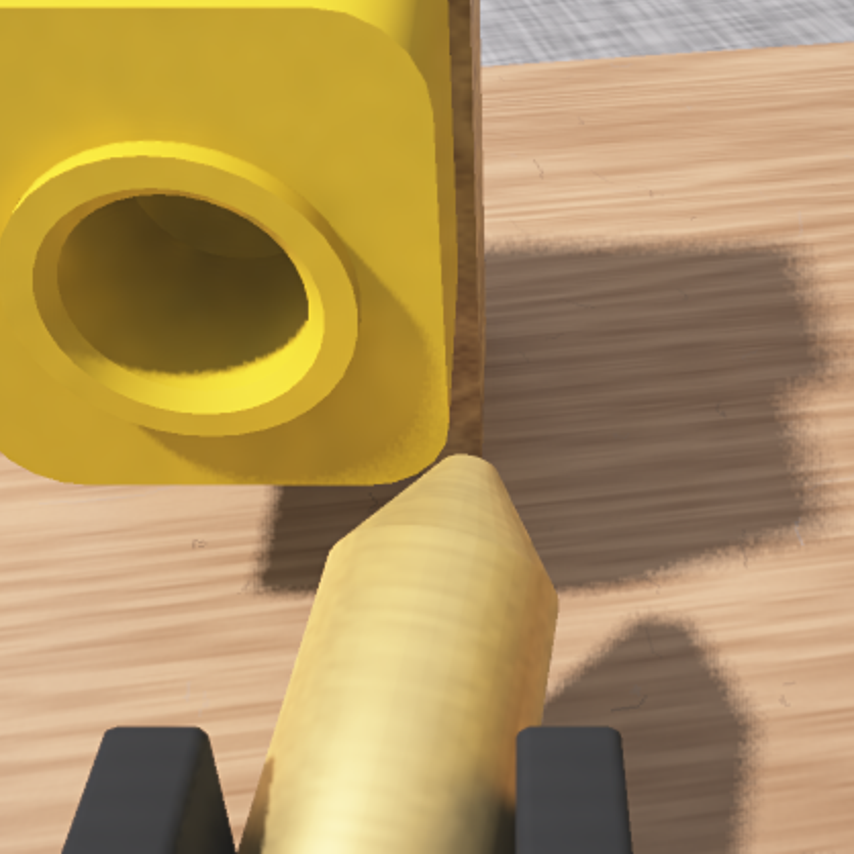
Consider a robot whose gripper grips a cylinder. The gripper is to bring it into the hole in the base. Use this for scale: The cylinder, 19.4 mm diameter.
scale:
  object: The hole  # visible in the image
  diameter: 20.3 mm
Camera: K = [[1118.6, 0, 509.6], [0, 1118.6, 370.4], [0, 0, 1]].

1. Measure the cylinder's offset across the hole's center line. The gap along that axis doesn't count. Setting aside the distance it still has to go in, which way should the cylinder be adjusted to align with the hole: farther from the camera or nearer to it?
Nearer
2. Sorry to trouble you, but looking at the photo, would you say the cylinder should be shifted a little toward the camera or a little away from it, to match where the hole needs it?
toward
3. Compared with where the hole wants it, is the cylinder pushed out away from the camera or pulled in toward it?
Pushed out
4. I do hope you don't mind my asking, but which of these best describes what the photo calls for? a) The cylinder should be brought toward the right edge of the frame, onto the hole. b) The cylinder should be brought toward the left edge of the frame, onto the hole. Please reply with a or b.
b
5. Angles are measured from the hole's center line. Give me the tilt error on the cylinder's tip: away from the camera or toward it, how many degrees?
Toward the camera, 11°
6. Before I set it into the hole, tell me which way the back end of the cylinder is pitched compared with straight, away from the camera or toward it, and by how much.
Away from the camera by 11°
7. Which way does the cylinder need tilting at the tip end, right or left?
Left
